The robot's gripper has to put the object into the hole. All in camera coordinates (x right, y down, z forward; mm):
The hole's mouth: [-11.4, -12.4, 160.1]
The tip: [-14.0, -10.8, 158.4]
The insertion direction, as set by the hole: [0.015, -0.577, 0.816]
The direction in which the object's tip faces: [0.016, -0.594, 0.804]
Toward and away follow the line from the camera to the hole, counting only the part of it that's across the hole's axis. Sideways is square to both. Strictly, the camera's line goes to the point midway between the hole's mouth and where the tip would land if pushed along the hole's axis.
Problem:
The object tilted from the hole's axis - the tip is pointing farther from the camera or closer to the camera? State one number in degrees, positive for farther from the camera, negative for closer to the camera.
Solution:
-1
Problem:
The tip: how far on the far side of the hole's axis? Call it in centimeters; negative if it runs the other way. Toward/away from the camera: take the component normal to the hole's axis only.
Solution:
0.08
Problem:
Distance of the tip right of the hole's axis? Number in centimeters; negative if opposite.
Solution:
-0.24
